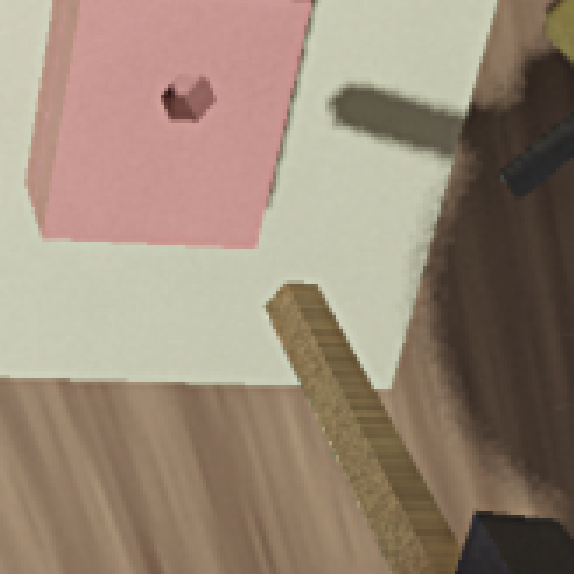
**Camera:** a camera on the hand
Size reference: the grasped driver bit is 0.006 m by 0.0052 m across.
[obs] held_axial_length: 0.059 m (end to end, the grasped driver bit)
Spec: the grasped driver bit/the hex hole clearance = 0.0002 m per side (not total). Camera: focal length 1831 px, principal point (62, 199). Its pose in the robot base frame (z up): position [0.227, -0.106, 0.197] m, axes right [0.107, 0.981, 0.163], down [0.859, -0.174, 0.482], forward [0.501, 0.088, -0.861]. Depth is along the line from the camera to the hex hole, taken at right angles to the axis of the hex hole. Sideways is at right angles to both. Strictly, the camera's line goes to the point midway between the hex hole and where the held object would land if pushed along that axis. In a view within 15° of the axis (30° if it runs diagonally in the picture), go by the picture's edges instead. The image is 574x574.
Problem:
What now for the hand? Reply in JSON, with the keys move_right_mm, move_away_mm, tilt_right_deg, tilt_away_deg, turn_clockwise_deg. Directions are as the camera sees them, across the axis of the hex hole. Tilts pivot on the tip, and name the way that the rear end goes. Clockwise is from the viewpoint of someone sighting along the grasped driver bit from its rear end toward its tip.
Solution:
{"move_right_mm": -0.1, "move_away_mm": 0.0, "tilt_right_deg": 0, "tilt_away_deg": 0, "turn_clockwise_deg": 0}

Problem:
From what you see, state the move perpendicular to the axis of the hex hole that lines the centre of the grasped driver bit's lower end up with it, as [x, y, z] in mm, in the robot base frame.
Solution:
[0.1, 0.0, 0.0]

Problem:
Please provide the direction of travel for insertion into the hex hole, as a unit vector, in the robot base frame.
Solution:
[0.00, 0.00, -1.00]
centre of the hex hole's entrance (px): (188, 98)
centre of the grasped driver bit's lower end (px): (294, 304)
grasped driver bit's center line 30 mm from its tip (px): (401, 513)
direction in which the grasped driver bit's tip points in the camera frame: [-0.16, -0.48, 0.86]
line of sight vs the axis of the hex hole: 29°
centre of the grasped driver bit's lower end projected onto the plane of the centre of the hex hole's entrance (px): (188, 97)
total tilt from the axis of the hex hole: 0°
